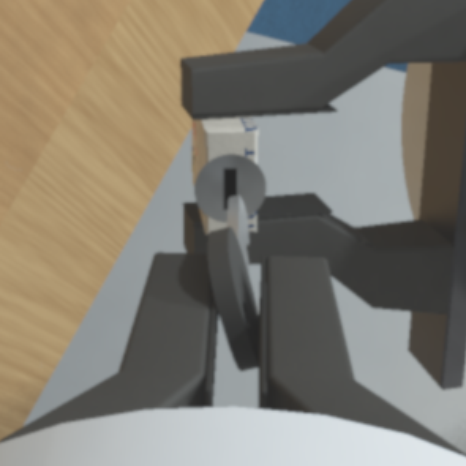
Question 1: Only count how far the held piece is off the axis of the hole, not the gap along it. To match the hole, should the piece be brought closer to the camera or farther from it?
Closer
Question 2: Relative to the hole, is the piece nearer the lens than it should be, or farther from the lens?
Farther
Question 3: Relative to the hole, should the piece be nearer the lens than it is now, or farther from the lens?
Nearer
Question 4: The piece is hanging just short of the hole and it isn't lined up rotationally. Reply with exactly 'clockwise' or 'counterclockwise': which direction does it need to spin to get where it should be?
clockwise
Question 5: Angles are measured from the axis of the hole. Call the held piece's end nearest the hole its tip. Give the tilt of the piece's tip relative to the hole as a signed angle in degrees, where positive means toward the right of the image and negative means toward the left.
+8°
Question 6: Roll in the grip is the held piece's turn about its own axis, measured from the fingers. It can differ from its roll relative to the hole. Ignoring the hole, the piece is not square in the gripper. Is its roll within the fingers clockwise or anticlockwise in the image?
Anticlockwise
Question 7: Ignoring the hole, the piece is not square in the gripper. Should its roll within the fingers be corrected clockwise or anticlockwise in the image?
Clockwise
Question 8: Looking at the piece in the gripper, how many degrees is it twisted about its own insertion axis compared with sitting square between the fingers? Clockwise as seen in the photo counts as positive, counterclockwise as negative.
-17°
